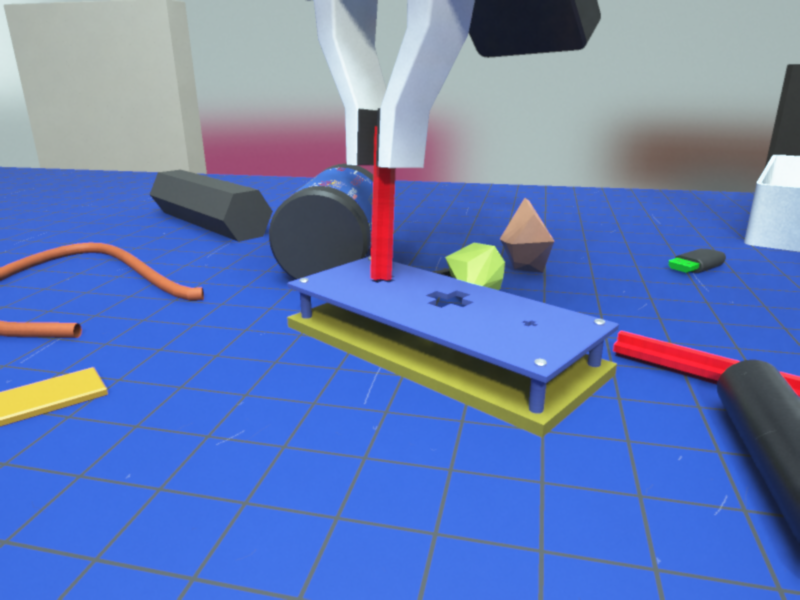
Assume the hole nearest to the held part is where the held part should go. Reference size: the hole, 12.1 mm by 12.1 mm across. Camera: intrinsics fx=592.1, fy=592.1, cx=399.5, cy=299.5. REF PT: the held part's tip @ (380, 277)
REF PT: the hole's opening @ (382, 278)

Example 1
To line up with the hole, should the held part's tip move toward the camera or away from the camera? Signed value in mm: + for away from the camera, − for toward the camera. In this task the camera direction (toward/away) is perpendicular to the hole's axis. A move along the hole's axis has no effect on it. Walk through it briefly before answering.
Lower end at (380, 277), hole at (382, 278)
Gap along the axis ≈ 0.9 mm
Pushed straight in, it lands at (380, 279)
Its miss has a component of 0.7 px toward the camera
Scale that way ≈ 0.71 px/mm
Offset = 0.7 / 0.71 = 1.0 mm
Answer: 1.0
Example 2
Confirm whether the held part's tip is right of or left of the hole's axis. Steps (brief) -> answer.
Lower end at (380, 277), hole at (382, 278)
Gap along the axis ≈ 0.9 mm
Pushed straight in, it lands at (380, 279)
Its miss has a component of 2.1 px left
Scale that way ≈ 2.13 px/mm
Offset = 2.1 / 2.13 = 1.0 mm
Answer: Left
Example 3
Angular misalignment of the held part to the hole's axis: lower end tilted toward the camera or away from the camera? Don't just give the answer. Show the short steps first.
If it were straight, the held part would be seen about 71° from end-on
It's seen about 78° from end-on
Its top leans 78 - 71 = 7° away from the camera, so its lower end points toward the camera
Answer: Toward
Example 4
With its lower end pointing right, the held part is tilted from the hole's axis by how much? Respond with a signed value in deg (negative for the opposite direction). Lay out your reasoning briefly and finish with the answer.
Lower end at (380, 277)
30 mm back along its center line: (383, 213)
If it were straight, that would be at (379, 214)
The difference has a component of 3.5 px right
At about 2.21 px/mm, that's 3.5 / 2.21 = 1.6 mm
Its top leans asin(1.6 / 30) = 3° that way, so its lower end points left
Answer: -3
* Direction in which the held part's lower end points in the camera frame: [-0.04, 0.97, 0.24]
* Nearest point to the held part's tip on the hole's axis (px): (382, 276)
